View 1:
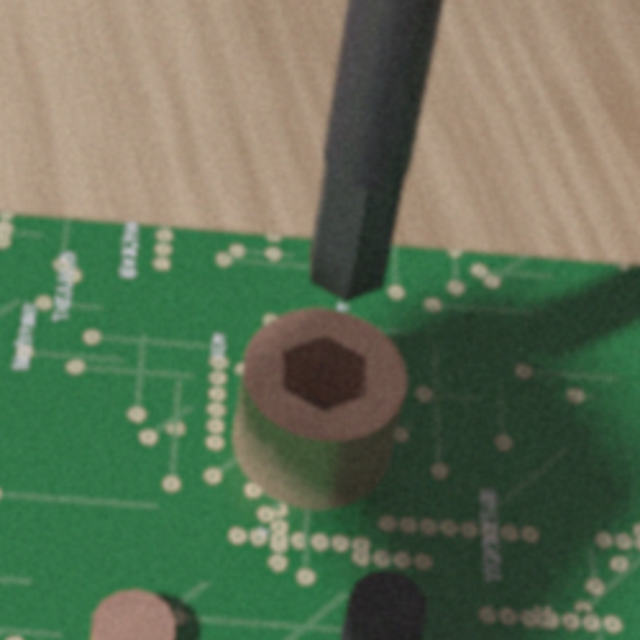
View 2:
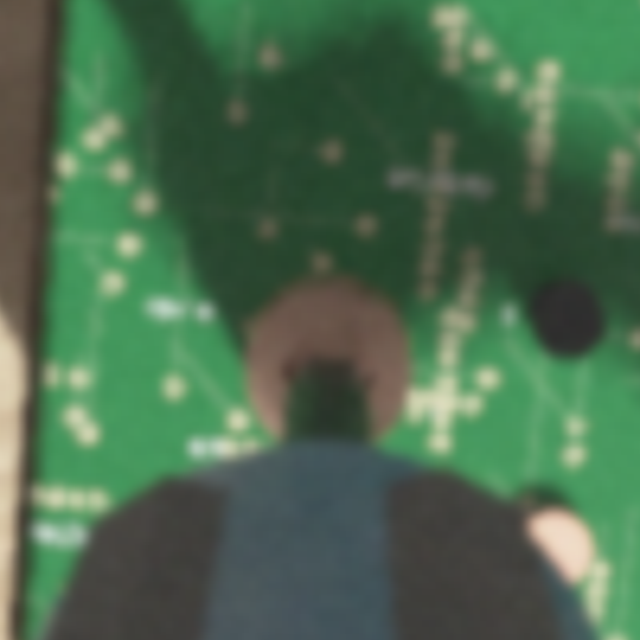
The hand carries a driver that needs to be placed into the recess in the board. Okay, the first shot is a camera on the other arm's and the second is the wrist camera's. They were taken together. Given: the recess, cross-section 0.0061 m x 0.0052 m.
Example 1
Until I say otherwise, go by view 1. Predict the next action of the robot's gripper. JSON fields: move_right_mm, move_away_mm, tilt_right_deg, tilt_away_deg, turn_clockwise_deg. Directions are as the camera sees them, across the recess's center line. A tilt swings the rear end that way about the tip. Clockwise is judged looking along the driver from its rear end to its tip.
{"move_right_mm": -0.2, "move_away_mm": 0.0, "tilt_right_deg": 0, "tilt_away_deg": 0, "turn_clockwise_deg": 0}
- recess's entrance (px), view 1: (324, 373)
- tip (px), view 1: (345, 272)
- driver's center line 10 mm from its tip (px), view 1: (366, 157)
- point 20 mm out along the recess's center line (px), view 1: (364, 153)
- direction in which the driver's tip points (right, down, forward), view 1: [-0.10, 0.75, 0.65]
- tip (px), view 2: (328, 395)
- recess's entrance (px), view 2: (329, 373)
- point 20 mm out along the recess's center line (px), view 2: (327, 426)
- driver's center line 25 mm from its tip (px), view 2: (326, 469)
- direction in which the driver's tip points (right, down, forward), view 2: [-0.02, -0.34, 0.94]
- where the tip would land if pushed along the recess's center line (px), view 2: (329, 370)
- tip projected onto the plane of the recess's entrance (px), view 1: (327, 373)
